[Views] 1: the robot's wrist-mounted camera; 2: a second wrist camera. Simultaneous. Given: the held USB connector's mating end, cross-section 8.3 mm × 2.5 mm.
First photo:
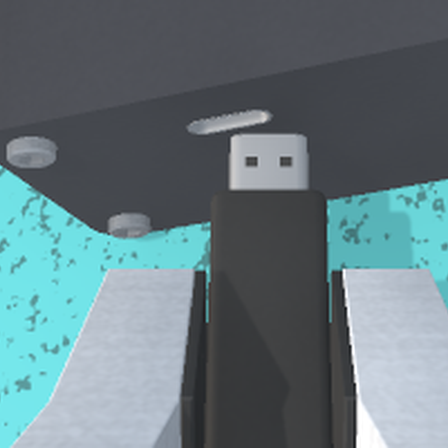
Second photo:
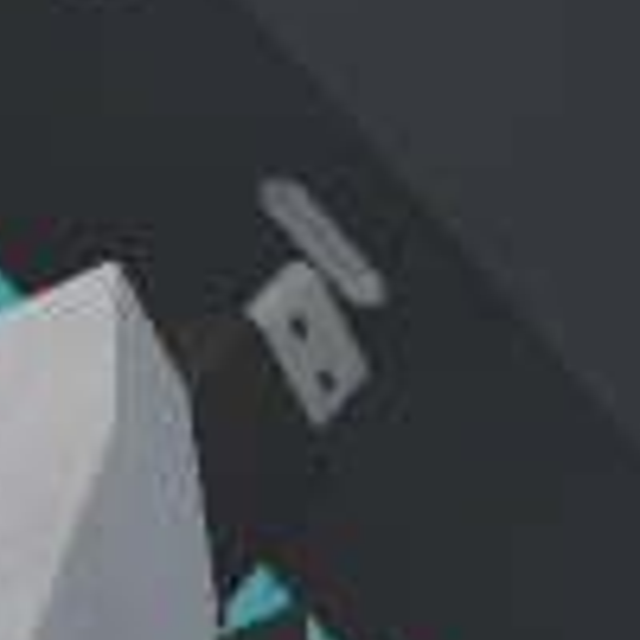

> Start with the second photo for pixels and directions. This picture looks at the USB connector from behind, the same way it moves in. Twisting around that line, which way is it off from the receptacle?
Clockwise.
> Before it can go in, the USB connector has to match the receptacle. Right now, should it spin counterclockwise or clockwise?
counterclockwise
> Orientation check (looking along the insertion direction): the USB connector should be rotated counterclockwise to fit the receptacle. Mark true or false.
True
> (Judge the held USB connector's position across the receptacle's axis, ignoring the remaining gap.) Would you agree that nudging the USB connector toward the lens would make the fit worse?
No
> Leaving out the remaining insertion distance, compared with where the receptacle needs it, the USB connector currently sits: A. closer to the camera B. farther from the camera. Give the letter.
B
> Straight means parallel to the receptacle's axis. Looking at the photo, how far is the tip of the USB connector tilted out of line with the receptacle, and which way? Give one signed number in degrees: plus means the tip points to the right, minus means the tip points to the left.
3°
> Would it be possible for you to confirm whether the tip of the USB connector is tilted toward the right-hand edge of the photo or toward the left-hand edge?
It is tilted toward the right-hand edge.
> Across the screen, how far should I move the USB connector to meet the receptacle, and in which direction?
3.0 mm to the left
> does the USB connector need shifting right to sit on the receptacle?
no
